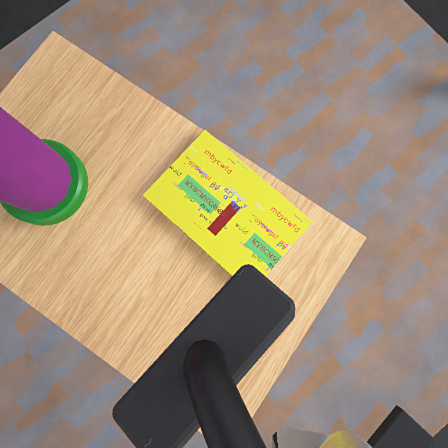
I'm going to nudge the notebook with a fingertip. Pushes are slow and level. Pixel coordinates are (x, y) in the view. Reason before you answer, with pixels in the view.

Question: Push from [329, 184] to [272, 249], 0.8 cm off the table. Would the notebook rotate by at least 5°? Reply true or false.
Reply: Center of mass: [227, 209]
Looking along the push, its line passes 6.3 cm left of the center of mass.
Pushing on the left turns it clockwise.
Answer: true
